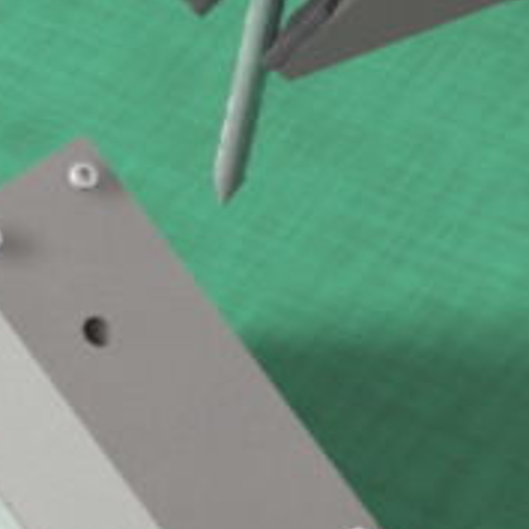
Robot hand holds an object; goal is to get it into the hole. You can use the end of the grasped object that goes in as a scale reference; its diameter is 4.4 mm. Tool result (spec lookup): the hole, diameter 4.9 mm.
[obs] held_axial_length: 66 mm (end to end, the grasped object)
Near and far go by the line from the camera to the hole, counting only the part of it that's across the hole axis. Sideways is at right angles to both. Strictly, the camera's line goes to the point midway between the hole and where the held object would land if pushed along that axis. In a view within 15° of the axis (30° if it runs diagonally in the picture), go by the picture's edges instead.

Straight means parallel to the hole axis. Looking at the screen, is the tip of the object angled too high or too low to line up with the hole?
Too low
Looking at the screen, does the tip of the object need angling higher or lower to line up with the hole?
Higher
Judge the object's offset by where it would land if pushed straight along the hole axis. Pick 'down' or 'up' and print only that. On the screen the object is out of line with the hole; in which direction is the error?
up
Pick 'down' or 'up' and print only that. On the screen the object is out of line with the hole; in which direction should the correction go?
down
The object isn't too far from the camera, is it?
Yes, it is.
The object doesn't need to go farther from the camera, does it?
No, it doesn't.
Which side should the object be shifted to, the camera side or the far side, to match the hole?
The camera side, 7 mm.
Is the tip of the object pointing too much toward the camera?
No
